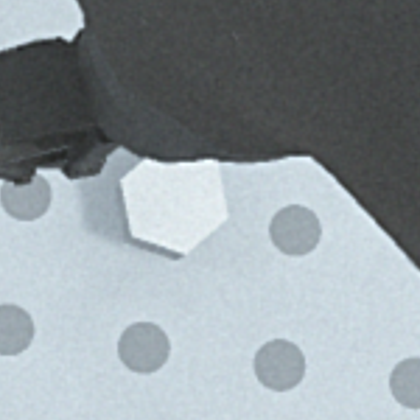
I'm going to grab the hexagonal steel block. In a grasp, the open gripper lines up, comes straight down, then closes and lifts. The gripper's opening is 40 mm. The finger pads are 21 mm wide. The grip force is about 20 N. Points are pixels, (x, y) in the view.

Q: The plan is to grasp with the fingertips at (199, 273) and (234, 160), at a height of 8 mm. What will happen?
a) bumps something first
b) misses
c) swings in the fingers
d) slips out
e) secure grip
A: e
